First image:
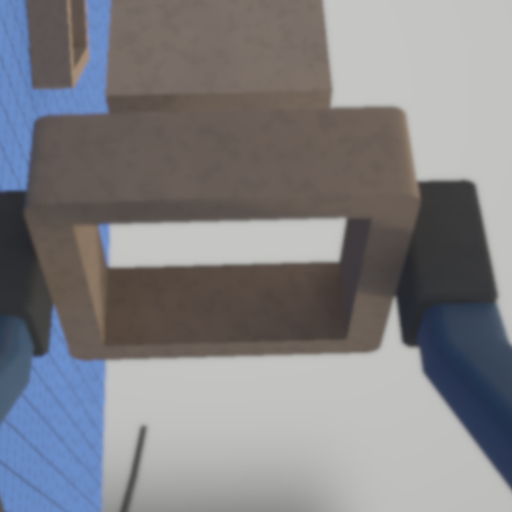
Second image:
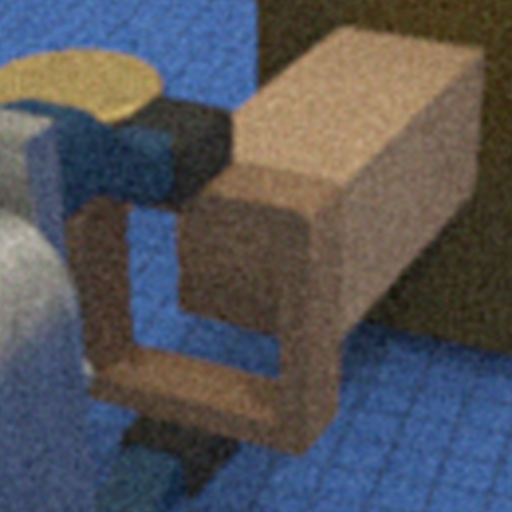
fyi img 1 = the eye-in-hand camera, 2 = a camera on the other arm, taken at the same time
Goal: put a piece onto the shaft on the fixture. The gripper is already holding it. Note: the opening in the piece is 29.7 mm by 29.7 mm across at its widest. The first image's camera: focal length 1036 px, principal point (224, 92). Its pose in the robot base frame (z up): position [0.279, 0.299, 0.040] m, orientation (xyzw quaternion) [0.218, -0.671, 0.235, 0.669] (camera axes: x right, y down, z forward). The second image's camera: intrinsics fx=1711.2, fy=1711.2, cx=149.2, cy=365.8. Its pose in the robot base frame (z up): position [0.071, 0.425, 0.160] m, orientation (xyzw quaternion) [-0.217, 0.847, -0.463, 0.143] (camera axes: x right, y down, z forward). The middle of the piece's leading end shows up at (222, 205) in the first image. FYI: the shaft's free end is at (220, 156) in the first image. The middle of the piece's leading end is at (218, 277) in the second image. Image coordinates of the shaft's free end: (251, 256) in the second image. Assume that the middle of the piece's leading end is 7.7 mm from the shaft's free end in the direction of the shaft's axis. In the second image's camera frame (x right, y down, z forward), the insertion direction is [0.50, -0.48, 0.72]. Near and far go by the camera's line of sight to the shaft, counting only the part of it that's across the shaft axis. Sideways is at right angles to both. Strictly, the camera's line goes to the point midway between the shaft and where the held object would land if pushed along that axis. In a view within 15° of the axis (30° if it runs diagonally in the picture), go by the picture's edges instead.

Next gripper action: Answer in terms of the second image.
It's lined up and straight, so push it straight on.
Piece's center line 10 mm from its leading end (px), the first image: (224, 282)
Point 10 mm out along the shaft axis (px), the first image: (222, 227)
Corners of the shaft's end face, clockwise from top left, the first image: (105, 95), (332, 90), (318, 208), (124, 212)
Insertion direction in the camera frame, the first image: [-0.02, -0.79, 0.61]
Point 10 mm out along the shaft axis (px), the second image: (219, 286)
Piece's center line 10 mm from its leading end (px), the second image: (185, 308)
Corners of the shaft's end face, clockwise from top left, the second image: (172, 160), (332, 194), (330, 350), (178, 312)
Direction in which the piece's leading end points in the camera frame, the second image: [0.49, -0.48, 0.73]
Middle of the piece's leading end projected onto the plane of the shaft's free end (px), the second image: (243, 254)
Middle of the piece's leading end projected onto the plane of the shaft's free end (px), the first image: (220, 150)
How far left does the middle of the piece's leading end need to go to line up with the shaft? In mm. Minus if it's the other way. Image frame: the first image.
0.0
